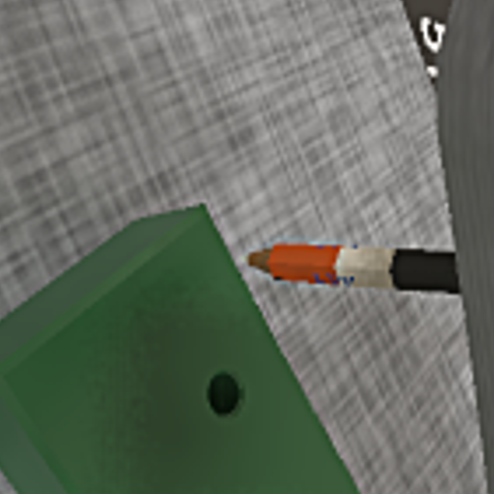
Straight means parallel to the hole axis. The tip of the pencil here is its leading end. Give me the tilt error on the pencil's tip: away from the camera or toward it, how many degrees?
Toward the camera, 4°

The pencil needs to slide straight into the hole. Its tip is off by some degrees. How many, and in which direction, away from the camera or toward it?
4 degrees, toward the camera.

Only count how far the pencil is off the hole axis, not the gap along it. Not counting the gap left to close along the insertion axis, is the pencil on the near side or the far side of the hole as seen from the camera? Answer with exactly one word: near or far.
far

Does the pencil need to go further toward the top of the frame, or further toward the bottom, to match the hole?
Further toward the bottom

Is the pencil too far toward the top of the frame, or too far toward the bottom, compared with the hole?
Too far toward the top

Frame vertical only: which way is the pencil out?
Toward the top

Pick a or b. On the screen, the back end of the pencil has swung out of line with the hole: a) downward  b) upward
a
